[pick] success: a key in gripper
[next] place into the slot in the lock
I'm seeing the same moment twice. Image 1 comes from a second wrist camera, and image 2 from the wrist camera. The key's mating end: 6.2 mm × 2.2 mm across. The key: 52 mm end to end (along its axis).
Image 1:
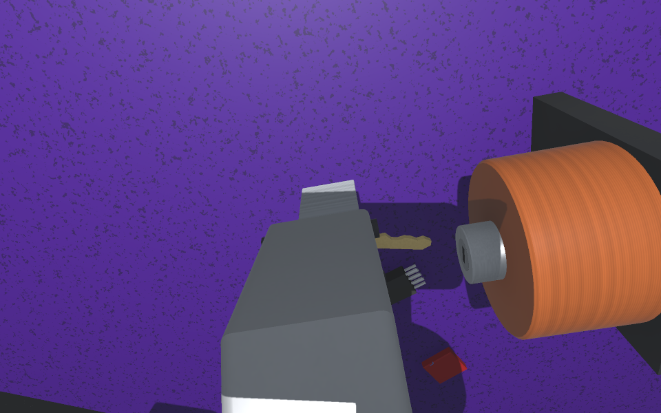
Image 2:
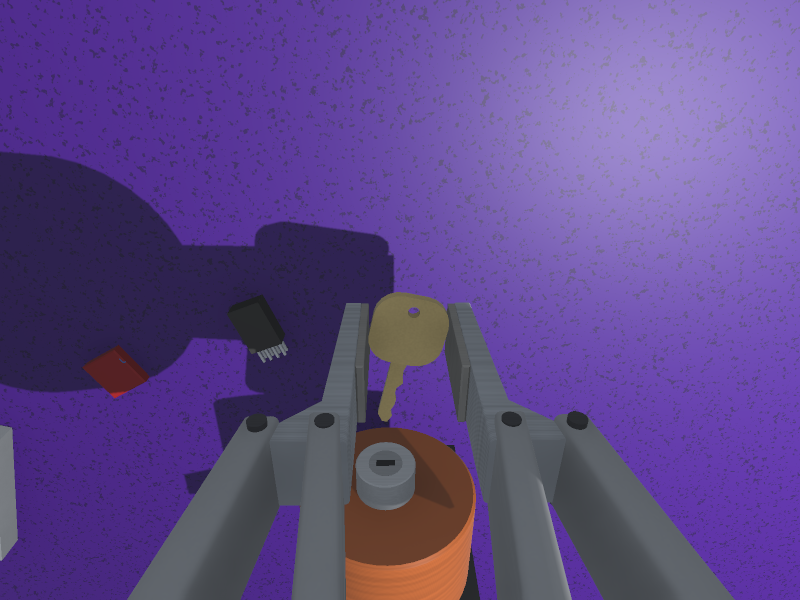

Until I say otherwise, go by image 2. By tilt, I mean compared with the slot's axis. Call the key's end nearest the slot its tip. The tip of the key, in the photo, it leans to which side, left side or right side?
left
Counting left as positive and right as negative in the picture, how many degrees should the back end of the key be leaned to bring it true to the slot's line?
12°
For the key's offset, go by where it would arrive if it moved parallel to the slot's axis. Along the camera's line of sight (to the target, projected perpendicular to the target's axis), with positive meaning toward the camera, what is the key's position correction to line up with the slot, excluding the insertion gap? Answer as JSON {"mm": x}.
{"mm": 12.5}
